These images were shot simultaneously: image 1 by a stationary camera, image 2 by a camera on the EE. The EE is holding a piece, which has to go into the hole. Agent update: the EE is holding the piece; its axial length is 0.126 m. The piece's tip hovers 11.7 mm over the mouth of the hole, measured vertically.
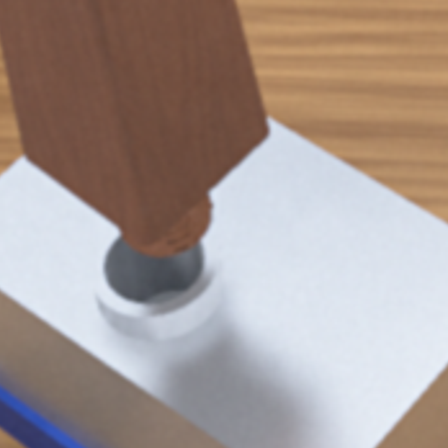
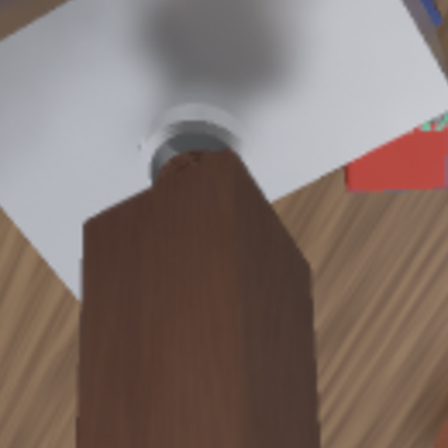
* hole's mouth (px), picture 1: (154, 261)
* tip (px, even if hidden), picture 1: (165, 218)
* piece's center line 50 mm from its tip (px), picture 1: (119, 24)
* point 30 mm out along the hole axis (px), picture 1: (123, 150)
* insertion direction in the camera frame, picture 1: [0.05, 0.67, 0.74]
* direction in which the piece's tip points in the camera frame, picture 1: [0.02, 0.64, 0.77]
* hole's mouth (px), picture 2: (195, 172)
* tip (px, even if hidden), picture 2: (198, 186)
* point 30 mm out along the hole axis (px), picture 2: (186, 259)
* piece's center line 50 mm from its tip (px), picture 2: (200, 358)
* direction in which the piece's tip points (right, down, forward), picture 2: [-0.09, -0.50, 0.86]
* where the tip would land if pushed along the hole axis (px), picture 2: (201, 155)
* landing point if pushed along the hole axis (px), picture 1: (176, 260)
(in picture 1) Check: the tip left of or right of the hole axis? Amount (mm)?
right, 3.6 mm
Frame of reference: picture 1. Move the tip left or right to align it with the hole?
left
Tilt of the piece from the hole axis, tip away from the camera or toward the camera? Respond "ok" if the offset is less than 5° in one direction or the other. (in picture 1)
ok
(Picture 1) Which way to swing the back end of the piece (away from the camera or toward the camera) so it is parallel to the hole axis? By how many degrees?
away, 3°
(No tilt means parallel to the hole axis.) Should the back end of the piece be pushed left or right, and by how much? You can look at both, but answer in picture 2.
Left, 3°
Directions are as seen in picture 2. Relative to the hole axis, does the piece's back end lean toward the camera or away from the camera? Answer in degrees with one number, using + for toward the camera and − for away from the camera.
1
